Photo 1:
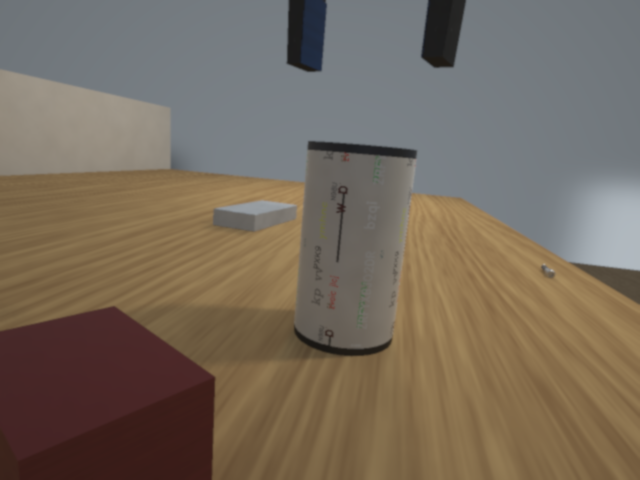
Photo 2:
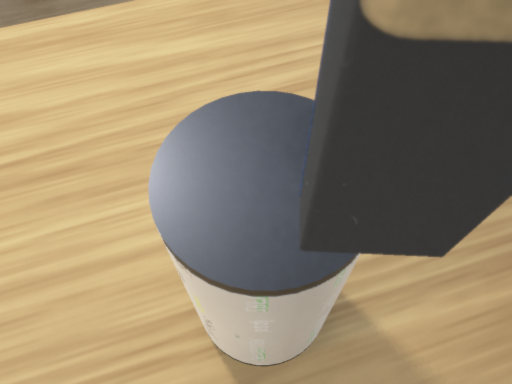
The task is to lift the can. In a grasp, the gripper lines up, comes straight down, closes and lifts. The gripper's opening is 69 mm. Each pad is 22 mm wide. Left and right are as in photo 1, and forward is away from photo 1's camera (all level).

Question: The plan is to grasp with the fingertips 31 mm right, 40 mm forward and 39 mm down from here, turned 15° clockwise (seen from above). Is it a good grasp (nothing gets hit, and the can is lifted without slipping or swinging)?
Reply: No
